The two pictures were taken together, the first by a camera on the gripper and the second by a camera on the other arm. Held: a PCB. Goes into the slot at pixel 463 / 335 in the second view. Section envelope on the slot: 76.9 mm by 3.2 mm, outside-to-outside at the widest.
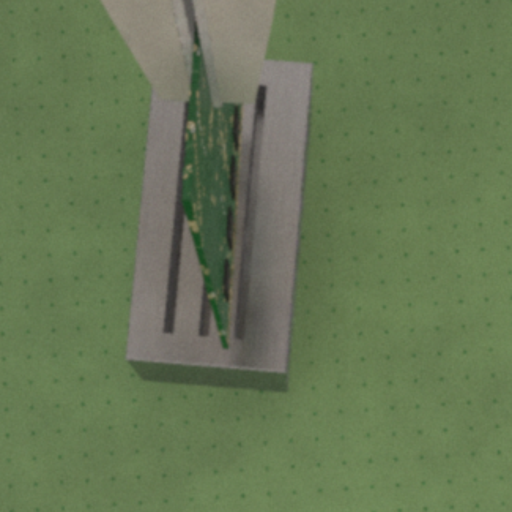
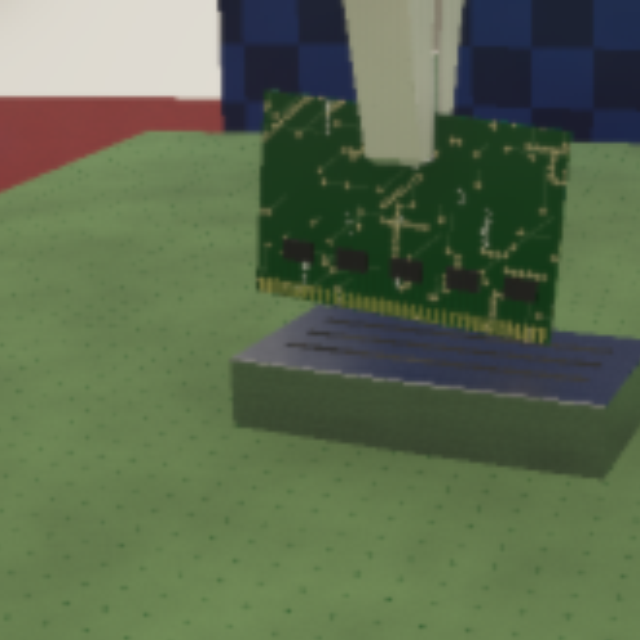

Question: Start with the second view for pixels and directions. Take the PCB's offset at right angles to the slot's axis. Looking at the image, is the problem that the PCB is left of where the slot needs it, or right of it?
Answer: It's left of it.

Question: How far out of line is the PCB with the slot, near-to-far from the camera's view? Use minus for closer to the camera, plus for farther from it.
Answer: -12.9 mm

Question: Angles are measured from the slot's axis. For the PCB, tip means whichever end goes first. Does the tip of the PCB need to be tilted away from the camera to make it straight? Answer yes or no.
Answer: no

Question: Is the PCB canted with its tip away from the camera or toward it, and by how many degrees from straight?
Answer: Tip away from the camera, 2°

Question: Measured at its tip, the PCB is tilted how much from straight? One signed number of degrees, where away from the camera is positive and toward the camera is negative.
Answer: +2°

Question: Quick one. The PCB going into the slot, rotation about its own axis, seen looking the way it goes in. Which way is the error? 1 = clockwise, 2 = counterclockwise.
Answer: 2

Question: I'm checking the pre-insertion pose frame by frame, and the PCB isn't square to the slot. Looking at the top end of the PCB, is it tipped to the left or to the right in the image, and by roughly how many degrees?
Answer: To the right, about 5°
